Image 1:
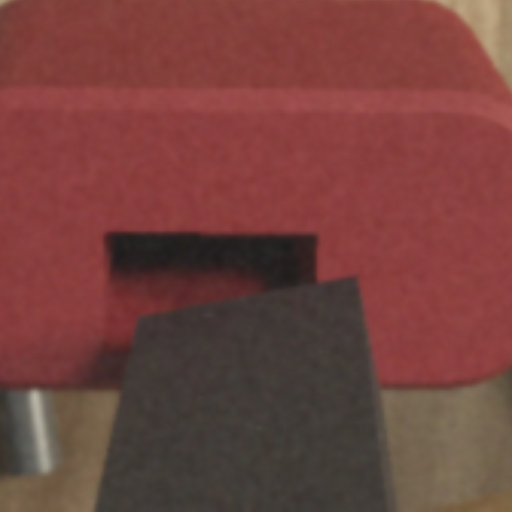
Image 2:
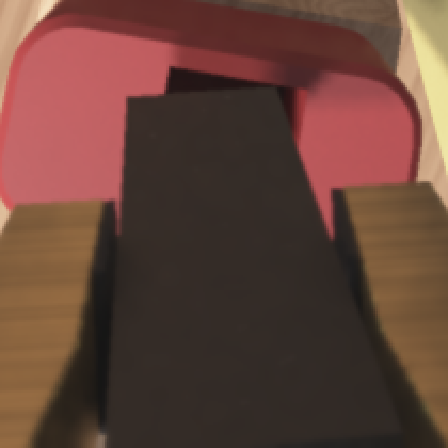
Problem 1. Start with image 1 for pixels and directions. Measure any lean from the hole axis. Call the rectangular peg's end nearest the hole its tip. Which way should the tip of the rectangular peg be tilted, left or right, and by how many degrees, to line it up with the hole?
Left, 3 degrees
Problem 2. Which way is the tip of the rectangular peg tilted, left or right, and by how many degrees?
Right, 3 degrees
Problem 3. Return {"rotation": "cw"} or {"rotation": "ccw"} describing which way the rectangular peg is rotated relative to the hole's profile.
{"rotation": "ccw"}
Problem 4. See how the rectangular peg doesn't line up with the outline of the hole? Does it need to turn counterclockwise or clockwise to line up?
clockwise
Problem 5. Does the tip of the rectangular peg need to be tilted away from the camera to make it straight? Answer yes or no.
no
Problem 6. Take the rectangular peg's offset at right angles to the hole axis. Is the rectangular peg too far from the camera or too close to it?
Too far from the camera, by 0.9 mm.
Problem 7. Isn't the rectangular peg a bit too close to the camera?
No
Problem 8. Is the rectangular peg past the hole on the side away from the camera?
Yes
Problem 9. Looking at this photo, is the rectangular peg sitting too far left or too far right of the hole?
It's sitting too far right.
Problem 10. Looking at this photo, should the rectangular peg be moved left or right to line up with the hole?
It should be moved left.
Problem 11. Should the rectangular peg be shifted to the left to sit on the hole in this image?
Yes
